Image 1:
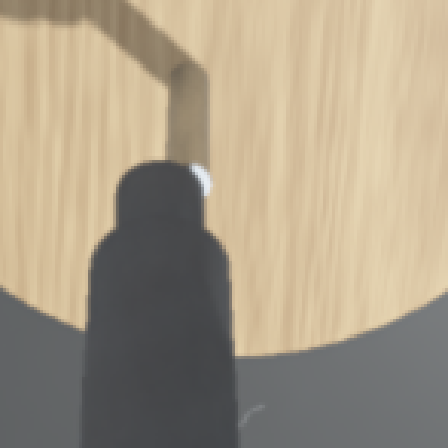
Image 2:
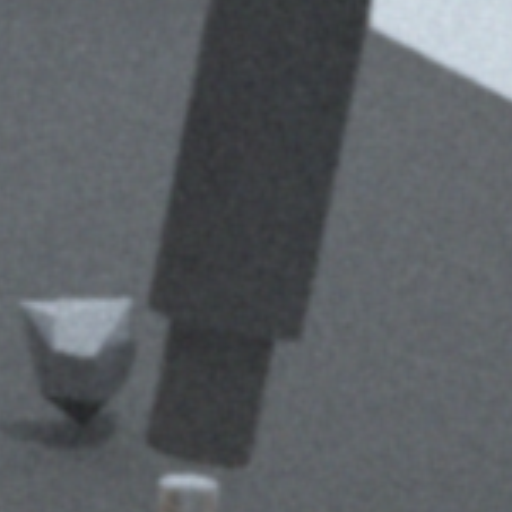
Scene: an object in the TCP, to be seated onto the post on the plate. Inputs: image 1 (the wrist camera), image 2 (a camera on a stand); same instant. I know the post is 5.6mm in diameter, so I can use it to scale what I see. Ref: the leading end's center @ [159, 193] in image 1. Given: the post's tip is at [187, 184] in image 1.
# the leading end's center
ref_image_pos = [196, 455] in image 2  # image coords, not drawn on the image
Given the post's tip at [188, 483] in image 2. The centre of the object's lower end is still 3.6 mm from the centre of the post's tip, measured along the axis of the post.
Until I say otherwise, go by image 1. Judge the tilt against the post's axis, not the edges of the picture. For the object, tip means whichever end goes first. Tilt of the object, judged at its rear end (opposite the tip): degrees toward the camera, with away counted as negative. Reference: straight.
-9°
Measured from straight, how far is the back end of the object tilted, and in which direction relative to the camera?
9°, away from the camera
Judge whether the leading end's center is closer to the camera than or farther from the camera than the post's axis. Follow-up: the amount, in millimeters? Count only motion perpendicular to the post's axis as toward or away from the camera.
0.7 mm closer
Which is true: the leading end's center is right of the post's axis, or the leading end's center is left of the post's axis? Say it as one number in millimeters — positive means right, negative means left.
-3.1
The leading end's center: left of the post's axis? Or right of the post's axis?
left
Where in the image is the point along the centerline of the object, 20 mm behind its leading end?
[159, 313]
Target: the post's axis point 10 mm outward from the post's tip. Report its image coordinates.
[186, 228]
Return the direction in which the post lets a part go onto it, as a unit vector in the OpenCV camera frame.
[0.01, -0.50, 0.86]
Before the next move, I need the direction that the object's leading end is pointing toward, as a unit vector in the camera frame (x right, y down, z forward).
[-0.01, -0.63, 0.77]
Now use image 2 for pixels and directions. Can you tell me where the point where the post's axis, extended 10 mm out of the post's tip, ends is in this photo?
[195, 383]
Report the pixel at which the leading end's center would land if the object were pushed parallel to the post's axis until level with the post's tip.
[194, 491]
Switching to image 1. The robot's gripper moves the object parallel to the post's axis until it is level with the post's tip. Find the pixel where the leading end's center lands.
[160, 178]
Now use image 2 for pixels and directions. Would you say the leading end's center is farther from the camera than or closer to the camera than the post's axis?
closer
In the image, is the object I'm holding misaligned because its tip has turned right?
No
